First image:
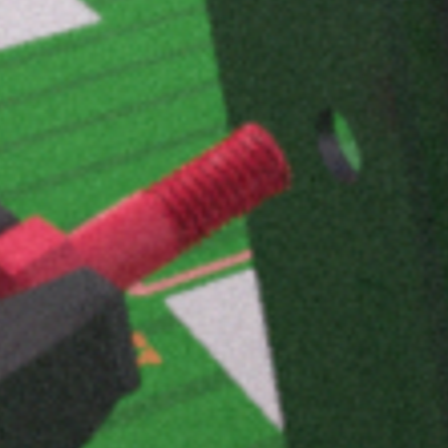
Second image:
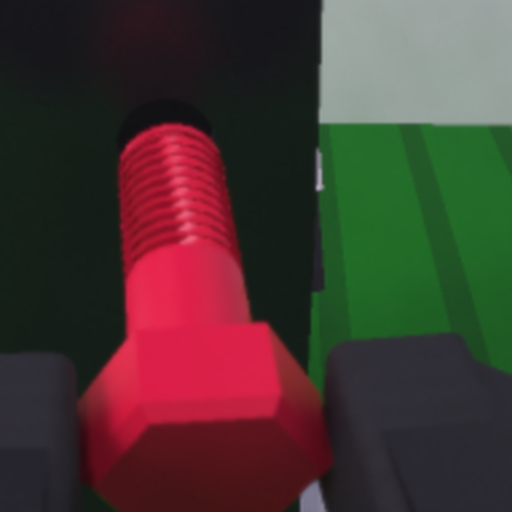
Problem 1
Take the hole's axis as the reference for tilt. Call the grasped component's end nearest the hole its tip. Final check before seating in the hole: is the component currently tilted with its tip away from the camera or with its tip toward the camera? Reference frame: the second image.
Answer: It is tilted with its tip 10° toward the camera.
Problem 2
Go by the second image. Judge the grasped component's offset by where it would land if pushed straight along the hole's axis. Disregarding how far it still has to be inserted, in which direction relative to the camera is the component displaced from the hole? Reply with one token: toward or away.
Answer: toward
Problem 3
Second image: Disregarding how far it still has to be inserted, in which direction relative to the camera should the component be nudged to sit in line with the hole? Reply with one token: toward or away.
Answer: away
